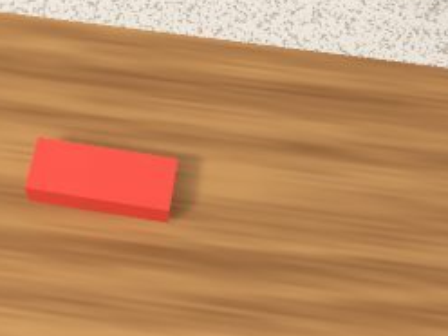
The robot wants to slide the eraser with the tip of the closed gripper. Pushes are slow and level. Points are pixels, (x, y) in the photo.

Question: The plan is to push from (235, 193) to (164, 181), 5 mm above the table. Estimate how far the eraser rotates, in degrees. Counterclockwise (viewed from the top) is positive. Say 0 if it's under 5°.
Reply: 0
